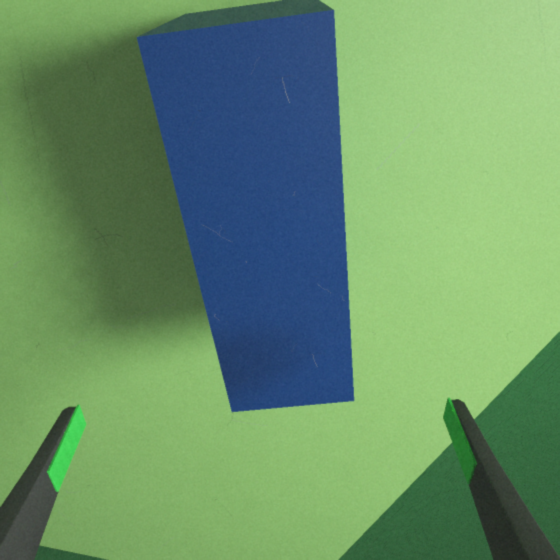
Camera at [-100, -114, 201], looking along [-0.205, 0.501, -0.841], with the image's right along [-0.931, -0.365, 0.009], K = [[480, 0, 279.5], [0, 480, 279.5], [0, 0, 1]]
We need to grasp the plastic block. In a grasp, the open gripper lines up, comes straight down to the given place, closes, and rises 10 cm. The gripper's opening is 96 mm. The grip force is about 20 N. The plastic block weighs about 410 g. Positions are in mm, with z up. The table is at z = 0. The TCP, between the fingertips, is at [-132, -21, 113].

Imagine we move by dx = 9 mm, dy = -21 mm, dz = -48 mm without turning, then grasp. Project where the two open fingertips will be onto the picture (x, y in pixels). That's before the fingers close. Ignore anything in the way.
[115, 252] and [412, 247]

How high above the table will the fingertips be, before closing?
66 mm

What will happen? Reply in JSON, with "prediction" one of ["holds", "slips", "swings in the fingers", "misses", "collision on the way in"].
{"prediction": "holds"}

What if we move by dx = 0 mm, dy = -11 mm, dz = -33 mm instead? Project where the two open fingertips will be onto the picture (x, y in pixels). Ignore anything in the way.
[124, 309] and [431, 303]

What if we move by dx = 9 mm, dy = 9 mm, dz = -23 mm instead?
[74, 370] and [382, 364]

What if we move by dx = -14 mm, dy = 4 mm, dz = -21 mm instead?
[148, 380] and [457, 374]

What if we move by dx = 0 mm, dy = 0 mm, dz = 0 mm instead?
[83, 414] and [444, 407]

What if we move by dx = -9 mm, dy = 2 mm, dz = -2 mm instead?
[115, 421] and [465, 415]
